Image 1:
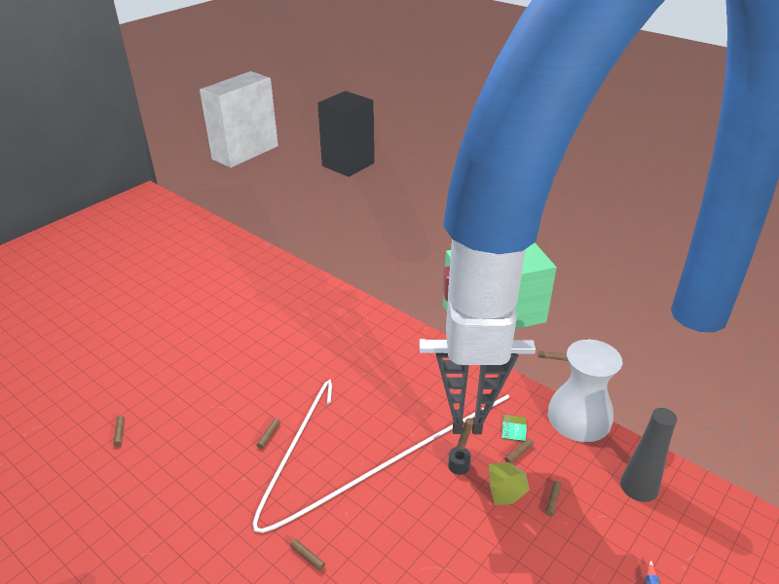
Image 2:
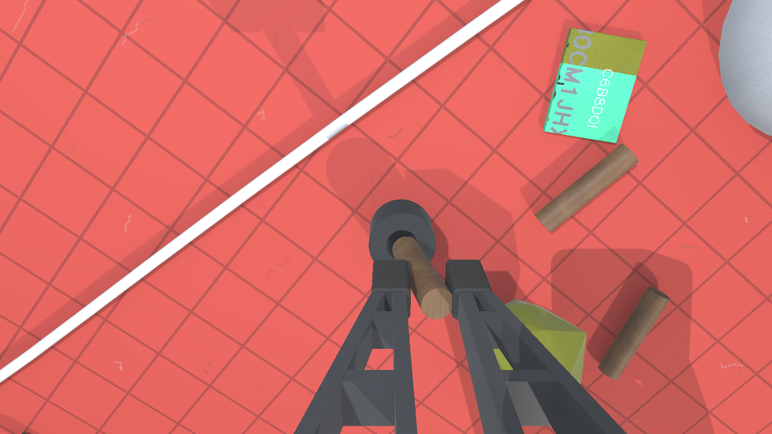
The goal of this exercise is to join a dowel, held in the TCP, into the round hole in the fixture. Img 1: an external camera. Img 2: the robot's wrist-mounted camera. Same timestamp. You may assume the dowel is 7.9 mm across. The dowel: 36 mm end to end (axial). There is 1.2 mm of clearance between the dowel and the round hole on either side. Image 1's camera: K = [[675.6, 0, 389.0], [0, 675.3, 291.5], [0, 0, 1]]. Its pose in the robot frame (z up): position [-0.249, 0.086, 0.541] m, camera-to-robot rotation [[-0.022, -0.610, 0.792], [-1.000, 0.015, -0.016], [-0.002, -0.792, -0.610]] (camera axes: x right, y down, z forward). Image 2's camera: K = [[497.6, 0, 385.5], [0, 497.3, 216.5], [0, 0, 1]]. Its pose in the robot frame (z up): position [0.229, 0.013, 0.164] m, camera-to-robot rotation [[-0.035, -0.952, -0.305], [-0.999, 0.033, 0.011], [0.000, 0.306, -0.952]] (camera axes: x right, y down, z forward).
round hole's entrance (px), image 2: (402, 245)
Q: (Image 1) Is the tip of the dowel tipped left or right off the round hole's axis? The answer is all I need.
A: left
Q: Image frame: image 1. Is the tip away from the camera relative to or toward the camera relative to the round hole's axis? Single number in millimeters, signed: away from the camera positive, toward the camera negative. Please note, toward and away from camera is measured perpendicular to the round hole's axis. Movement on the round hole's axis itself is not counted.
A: 2.9
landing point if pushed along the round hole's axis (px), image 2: (404, 236)
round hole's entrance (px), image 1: (459, 455)
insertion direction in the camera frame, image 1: [0.00, 0.79, 0.61]
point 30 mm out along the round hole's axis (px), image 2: (405, 286)
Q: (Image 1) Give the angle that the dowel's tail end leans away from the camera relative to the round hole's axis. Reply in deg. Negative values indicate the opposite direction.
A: 2
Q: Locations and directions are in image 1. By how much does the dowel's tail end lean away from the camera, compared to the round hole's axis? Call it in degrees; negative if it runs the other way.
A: 2
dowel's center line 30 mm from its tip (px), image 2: (431, 293)
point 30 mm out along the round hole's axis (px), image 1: (461, 434)
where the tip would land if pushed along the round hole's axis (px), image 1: (460, 452)
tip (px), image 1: (461, 445)
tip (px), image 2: (405, 248)
